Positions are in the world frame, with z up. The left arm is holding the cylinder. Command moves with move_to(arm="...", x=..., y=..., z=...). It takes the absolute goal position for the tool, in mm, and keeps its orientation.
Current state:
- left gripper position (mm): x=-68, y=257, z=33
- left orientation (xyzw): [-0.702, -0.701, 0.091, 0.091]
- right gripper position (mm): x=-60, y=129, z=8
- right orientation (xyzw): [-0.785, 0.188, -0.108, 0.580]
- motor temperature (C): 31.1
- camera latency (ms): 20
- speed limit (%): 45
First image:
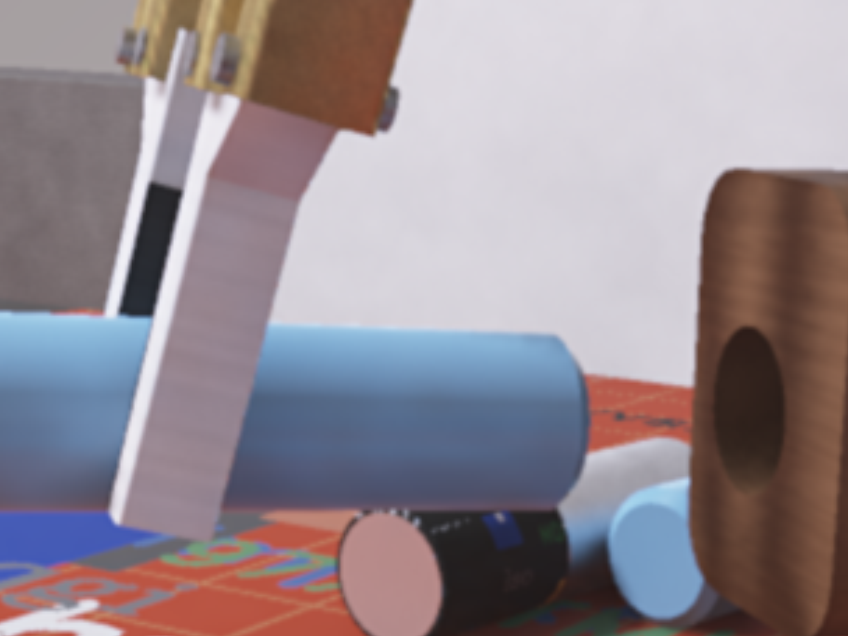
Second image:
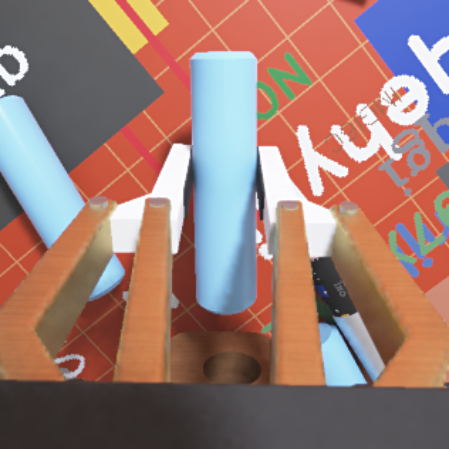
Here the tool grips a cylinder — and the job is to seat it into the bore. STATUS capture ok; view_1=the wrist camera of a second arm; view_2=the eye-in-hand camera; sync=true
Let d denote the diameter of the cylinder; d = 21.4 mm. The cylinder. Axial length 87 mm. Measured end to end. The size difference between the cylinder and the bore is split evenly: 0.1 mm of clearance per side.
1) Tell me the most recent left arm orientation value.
[-0.702, -0.701, 0.091, 0.091]
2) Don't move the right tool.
move_to(arm="right", x=-60, y=129, z=8)
